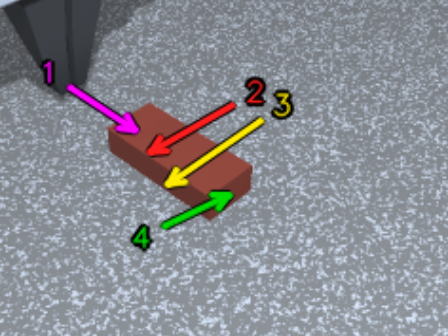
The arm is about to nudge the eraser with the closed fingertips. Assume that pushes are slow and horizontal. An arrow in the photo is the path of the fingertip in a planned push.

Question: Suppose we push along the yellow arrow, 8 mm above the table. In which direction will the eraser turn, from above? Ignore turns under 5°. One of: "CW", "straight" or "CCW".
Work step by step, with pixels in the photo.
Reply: The push goes from (260, 120) to (168, 184).
In the photo, it goes mostly left.
The center of mass is at (178, 158).
The push's line passes below the center of mass.
Pushing left, below the center of mass, turns it clockwise.
Answer: CW
